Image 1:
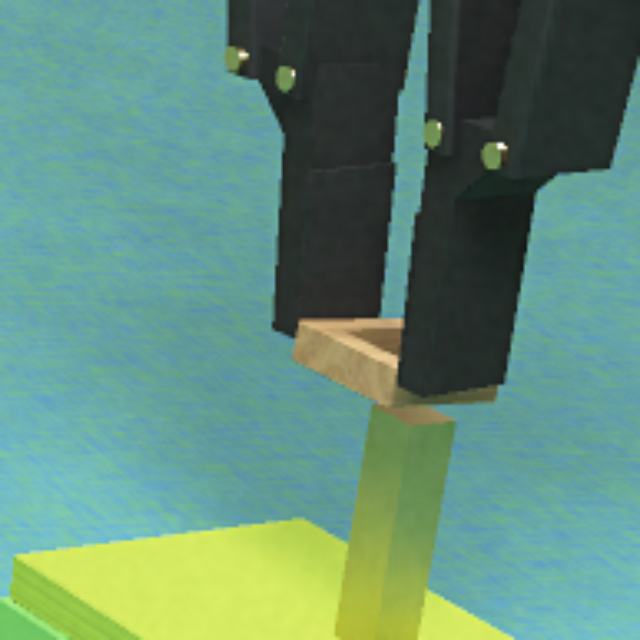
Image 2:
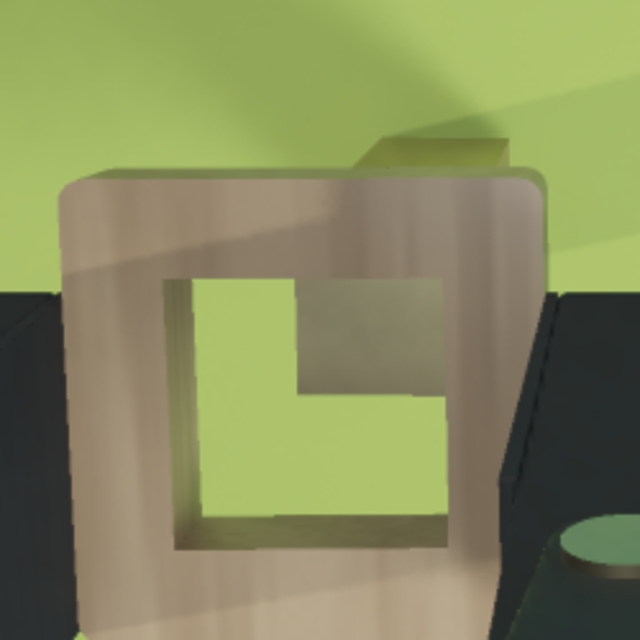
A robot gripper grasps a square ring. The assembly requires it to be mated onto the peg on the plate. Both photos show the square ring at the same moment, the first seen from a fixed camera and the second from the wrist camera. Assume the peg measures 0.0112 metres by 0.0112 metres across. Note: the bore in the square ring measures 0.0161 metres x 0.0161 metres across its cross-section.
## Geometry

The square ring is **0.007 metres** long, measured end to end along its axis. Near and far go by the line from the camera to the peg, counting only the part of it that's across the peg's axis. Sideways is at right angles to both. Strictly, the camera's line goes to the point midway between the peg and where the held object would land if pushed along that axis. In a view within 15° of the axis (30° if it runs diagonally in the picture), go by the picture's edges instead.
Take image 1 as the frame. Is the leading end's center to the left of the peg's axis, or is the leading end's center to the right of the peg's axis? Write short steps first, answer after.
Leading end at (393, 381), peg at (414, 413)
Gap along the axis ≈ 5.5 mm
Pushed straight on, it lands at (389, 409)
Its miss has a component of 25.3 px left
Scale that way ≈ 5.46 px/mm
Offset = 25.3 / 5.46 = 4.6 mm
Answer: Left

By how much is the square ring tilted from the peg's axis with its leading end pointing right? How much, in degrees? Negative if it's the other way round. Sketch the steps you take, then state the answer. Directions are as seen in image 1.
Leading end at (393, 381)
10 mm back along its center line: (404, 328)
If it were straight, that would be at (402, 328)
The difference has a component of 1.6 px right
At about 5.52 px/mm, that's 1.6 / 5.52 = 0.3 mm
Its rear end leans asin(0.3 / 10) = 2° that way, so its leading end points left
Answer: -2

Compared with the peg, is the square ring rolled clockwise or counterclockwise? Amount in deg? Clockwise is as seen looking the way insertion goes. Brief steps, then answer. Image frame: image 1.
Across its leading end, its midline runs from (337, 383) to (448, 379)
Matched to the peg, that would run from (336, 383) to (449, 379)
So it's rolled about 1° counterclockwise
Answer: Counterclockwise, 1°

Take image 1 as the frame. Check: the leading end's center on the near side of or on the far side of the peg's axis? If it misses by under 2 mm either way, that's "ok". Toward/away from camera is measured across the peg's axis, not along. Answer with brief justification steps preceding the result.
Image 1: leading end at (393, 381), peg at (414, 413)
Image 2: leading end at (327, 389), peg at (382, 311)
Let g be the gap along the axis, d the offset away from image 1's camera, and s the offset to the right in image 1
s ≈ -4.6 mm
In image 1 it looks 5.1 mm out along the axis: 0.96 g + 0.3 d = 5.1
In image 2 it looks -0.6 mm across the axis (right is positive): -0.97 d + 0.23 s = -0.6
Solving: g = 5.5 mm, d = -0.5 mm
Answer: ok

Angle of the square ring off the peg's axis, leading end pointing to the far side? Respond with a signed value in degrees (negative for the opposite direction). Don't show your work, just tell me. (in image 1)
-2

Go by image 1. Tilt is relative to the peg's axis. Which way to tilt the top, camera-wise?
Toward the camera.

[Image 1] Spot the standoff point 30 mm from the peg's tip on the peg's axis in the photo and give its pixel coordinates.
(441, 255)

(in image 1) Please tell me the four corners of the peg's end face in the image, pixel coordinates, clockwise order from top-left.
(371, 405), (417, 400), (456, 420), (410, 425)

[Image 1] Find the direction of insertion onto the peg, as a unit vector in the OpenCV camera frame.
[-0.18, 0.91, 0.37]

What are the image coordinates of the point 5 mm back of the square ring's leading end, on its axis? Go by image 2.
(314, 406)

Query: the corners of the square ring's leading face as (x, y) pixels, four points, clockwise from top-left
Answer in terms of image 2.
(92, 167), (547, 165), (552, 601), (113, 605)

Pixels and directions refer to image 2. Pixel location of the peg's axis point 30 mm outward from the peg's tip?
(307, 442)

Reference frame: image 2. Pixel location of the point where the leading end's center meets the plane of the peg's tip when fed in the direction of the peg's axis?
(340, 367)
